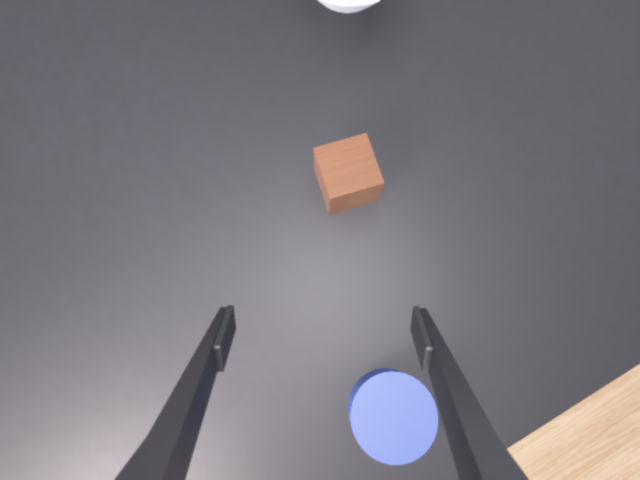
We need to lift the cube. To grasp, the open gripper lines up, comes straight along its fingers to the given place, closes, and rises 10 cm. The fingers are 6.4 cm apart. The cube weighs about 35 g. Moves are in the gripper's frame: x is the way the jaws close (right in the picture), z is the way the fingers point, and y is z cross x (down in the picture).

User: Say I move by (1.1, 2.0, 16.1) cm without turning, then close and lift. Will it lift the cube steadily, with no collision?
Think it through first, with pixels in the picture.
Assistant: Open fingertips: (294, 203) and (382, 203)
Their height above the table: 1.6 cm
Way in: clear.
The fingers overlap it by 1.3 cm from their tips.
They meet a corner or a slope.
That's too steep for friction to hold.
Answer: No.

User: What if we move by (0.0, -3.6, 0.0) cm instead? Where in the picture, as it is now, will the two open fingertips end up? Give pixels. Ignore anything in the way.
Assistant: (225, 227) and (422, 228)

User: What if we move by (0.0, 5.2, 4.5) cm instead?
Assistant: (261, 344) and (385, 344)

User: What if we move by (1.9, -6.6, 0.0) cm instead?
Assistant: (280, 133) and (500, 134)

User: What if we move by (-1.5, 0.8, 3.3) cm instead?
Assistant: (218, 285) and (362, 286)

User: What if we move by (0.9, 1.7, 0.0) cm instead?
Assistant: (263, 352) and (430, 353)

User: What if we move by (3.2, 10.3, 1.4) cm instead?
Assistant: (322, 465) and (450, 466)

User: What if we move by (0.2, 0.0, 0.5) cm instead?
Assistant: (242, 309) and (413, 310)

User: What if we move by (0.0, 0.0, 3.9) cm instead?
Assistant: (251, 263) and (395, 264)
